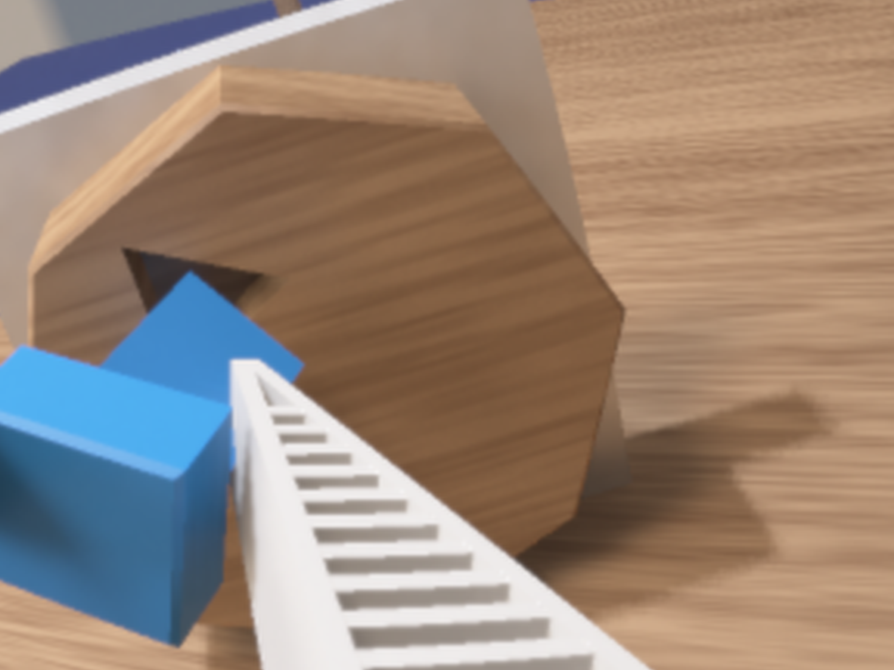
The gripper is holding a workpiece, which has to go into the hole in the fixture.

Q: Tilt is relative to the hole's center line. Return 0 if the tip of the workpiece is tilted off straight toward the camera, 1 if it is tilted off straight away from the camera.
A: 0
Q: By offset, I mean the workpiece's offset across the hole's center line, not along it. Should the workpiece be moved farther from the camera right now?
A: No
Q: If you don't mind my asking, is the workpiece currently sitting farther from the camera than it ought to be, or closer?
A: farther
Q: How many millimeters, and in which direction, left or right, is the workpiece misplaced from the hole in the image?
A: 5.3 mm, right
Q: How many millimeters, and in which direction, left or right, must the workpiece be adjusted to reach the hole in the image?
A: 5.3 mm, left
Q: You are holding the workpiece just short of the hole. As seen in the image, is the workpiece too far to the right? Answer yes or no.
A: Yes
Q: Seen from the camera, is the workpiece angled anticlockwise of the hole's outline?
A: No
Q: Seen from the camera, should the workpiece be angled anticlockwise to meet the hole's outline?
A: Yes
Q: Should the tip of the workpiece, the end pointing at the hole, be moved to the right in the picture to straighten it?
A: No
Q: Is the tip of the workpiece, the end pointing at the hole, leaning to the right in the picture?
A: Yes
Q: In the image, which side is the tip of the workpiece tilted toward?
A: Right
